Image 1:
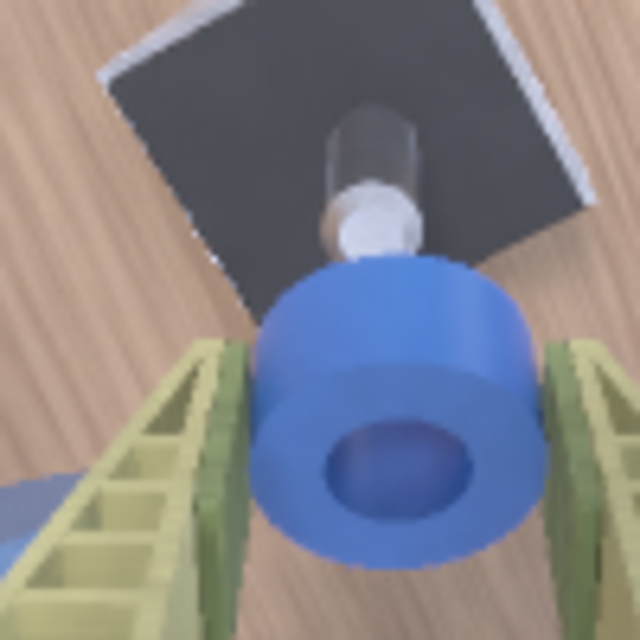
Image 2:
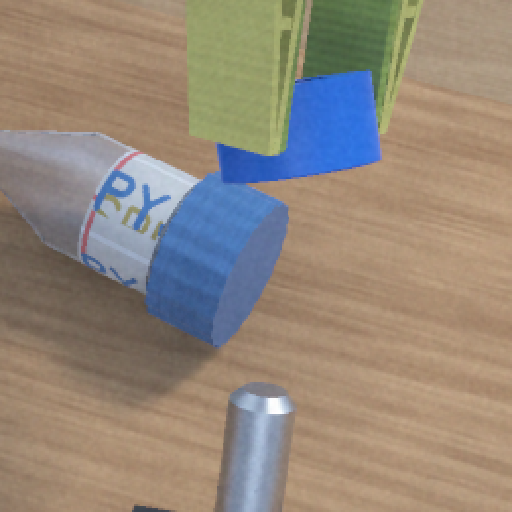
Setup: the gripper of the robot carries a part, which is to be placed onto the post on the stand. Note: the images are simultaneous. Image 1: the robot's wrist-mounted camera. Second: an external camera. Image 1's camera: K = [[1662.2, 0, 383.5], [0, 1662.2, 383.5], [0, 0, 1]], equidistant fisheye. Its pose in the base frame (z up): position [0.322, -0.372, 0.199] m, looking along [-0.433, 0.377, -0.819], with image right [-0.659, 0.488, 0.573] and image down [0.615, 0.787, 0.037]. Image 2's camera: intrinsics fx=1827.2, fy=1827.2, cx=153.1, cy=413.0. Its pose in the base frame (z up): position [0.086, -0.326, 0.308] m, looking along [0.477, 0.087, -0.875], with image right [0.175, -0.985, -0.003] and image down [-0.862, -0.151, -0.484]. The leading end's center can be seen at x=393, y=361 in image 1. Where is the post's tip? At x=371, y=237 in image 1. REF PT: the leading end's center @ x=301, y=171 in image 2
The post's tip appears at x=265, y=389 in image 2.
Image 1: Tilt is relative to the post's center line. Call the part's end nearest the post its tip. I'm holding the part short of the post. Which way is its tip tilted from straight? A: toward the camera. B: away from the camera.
A
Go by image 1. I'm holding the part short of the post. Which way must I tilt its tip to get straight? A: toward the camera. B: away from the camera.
B
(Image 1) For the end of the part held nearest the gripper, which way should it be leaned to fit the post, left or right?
left
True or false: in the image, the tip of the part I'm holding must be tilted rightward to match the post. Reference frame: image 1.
True
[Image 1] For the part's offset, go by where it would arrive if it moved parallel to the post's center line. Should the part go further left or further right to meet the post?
left
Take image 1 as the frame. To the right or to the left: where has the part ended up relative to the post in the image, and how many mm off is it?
To the right, 2.2 mm
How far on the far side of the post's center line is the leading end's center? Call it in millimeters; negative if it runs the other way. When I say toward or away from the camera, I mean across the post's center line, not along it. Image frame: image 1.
-2.2
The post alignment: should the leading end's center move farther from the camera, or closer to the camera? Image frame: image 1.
farther
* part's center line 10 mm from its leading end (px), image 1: x=397, y=441
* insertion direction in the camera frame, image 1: [0.00, -0.43, 0.90]
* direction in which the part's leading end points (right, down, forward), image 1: [-0.03, -0.68, 0.73]
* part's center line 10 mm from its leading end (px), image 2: x=292, y=106
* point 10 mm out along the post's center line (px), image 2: x=273, y=331
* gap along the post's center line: 37.2 mm
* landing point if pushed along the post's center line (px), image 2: x=268, y=396
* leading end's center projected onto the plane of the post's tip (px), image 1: x=391, y=218
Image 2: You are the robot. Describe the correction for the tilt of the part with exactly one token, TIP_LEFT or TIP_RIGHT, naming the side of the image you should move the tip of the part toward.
TIP_LEFT
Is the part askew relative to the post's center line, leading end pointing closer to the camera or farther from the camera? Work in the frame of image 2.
closer
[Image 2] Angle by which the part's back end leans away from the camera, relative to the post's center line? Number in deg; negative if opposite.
8
